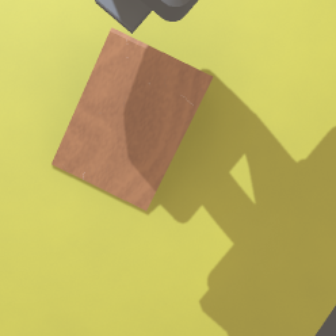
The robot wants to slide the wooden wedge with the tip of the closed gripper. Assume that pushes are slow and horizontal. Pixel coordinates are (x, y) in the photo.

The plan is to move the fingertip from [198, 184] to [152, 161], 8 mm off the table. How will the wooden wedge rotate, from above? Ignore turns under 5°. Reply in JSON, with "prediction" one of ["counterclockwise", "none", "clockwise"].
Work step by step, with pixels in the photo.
In the photo, it goes mostly left.
The center of mass is at [138, 105].
The push's line passes below the center of mass.
Pushing left, below the center of mass, turns it clockwise.
Answer: {"prediction": "clockwise"}
